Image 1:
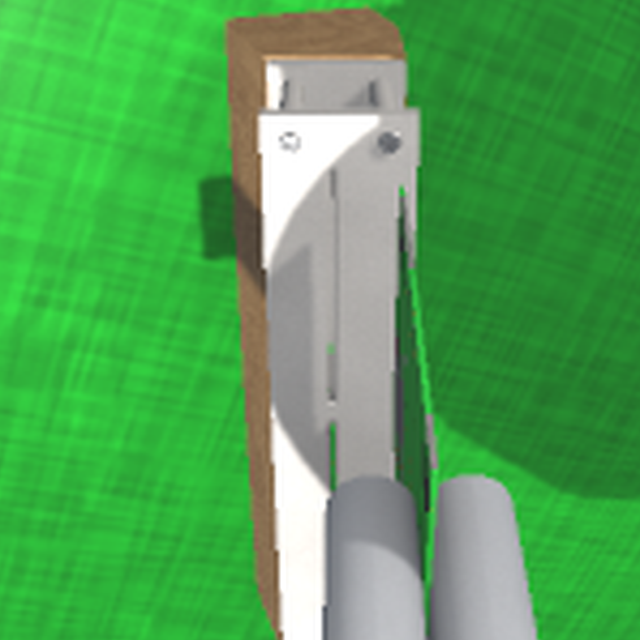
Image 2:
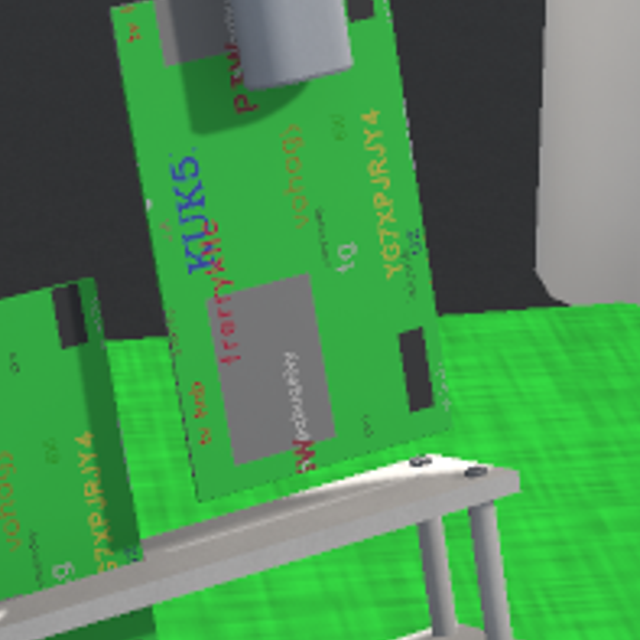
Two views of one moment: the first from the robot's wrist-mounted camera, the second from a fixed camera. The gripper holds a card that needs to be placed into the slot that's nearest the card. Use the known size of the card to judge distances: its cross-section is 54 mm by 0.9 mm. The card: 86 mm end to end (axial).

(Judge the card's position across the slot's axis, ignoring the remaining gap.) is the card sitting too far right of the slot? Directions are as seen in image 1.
yes
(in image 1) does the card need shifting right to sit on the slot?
no
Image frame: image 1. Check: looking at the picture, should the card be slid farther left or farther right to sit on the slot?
Farther left
